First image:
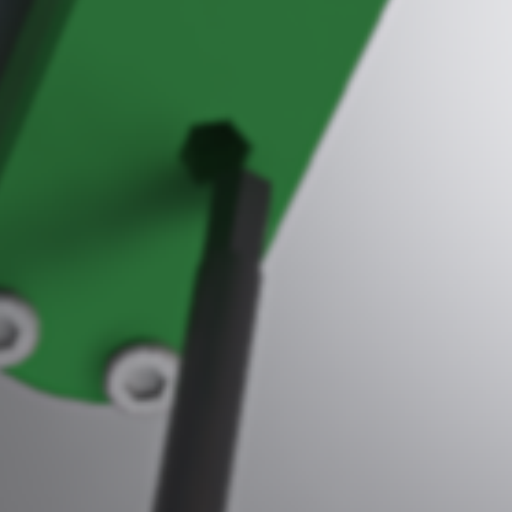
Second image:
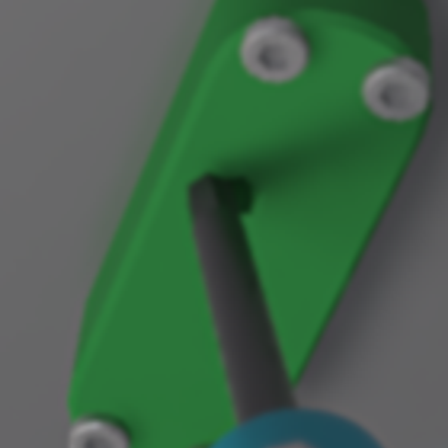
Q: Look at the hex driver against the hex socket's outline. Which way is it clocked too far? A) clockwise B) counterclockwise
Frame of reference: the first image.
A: B

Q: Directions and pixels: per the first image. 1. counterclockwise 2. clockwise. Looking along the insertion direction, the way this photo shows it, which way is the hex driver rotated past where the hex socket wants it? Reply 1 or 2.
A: 1

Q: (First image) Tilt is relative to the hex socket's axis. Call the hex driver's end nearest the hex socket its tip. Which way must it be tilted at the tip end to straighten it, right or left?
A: left

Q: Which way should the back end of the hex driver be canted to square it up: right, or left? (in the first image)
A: It should be canted right.

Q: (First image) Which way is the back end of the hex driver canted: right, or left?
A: It's canted left.

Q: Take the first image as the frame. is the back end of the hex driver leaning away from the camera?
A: yes

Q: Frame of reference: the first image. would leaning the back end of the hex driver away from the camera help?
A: no

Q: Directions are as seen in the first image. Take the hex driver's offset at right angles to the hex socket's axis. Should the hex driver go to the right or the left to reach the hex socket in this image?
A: The left

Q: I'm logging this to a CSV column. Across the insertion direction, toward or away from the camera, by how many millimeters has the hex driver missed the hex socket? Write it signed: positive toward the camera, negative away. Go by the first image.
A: -2.8
